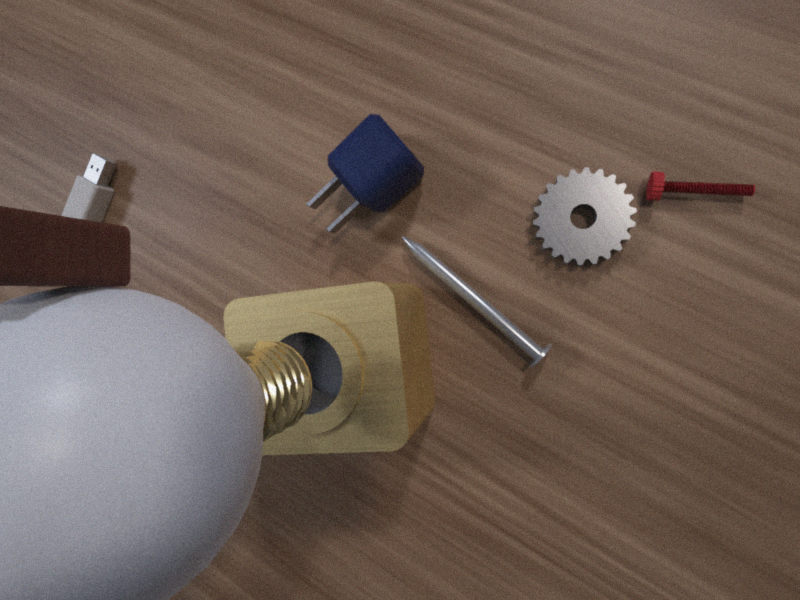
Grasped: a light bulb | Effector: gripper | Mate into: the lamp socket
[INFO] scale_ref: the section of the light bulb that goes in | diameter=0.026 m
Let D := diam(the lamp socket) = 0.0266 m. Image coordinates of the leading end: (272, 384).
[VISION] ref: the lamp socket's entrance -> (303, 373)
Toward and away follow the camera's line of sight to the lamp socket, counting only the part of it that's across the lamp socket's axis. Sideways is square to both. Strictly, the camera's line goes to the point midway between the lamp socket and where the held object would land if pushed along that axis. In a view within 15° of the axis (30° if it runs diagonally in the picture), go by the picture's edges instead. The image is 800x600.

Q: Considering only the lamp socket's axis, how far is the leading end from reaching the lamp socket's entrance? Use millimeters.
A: 19.9 mm
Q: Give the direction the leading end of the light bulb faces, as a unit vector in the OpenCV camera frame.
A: [0.26, -0.02, 0.97]
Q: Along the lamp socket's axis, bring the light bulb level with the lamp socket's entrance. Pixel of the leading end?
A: (303, 373)
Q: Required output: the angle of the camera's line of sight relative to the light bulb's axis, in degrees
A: 31
